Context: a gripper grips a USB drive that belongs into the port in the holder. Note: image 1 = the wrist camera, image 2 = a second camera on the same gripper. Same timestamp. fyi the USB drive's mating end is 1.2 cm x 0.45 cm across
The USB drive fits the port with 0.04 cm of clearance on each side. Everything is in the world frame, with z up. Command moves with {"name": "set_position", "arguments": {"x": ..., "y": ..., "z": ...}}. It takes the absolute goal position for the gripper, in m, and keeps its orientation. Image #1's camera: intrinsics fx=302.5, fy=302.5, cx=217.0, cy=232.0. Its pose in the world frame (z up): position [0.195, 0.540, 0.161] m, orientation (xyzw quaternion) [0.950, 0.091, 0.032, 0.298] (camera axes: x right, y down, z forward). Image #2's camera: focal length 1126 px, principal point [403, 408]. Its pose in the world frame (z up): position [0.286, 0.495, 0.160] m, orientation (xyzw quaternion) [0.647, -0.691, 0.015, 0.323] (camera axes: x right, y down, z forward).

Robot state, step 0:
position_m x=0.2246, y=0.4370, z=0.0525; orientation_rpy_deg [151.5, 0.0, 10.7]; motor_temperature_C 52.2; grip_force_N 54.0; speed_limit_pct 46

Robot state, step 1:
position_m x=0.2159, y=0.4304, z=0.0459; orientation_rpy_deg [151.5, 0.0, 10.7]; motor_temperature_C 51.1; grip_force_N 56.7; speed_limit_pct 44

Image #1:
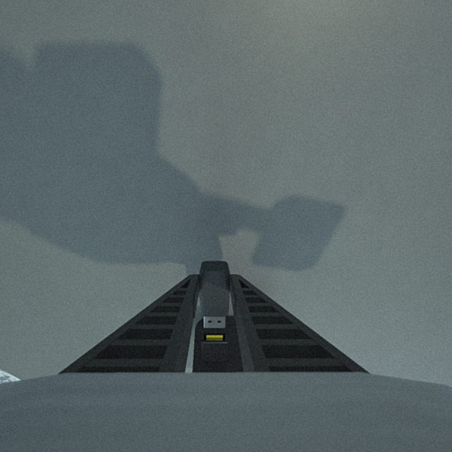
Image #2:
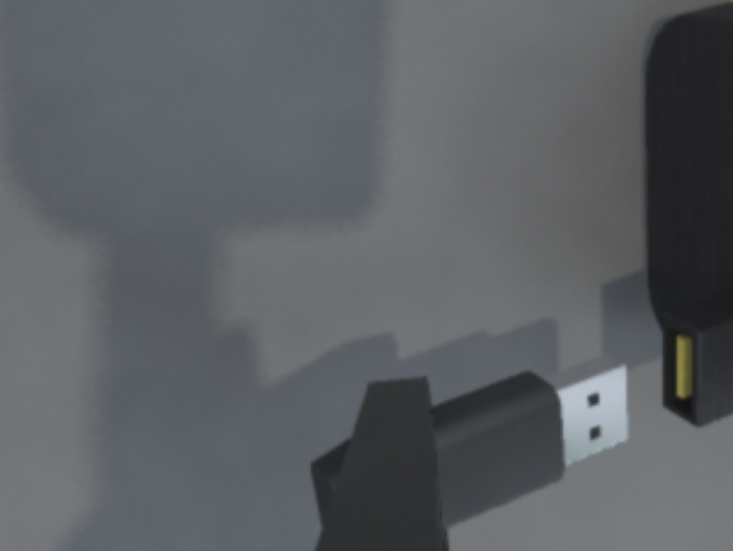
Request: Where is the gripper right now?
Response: x=0.2159, y=0.4304, z=0.0459
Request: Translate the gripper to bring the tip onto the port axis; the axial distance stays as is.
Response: {"name": "set_position", "arguments": {"x": 0.2159, "y": 0.4304, "z": 0.0459}}
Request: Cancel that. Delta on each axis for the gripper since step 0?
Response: x=-0.0087, y=-0.0066, z=-0.0066
